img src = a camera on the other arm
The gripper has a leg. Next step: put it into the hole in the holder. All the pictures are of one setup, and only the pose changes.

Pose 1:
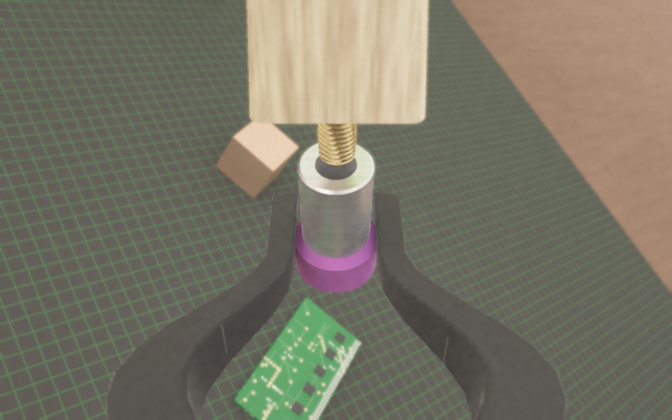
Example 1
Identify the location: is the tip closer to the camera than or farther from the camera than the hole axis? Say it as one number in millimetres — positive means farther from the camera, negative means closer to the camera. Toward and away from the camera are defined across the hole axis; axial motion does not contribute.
-1
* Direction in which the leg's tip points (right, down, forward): [0.00, 0.65, 0.76]

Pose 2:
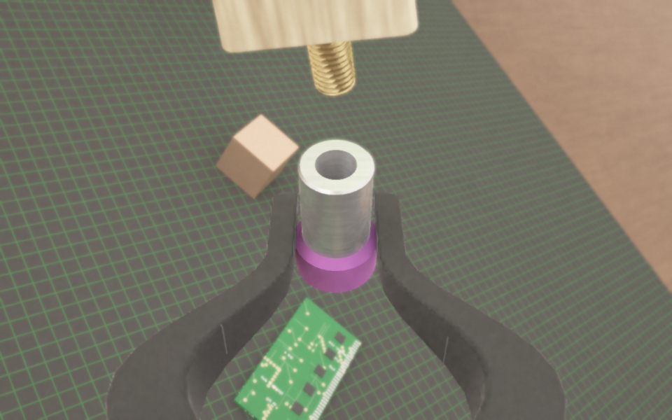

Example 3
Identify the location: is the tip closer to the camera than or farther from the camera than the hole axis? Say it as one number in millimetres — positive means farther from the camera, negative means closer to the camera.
0
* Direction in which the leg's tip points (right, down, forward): [0.12, 0.59, 0.80]
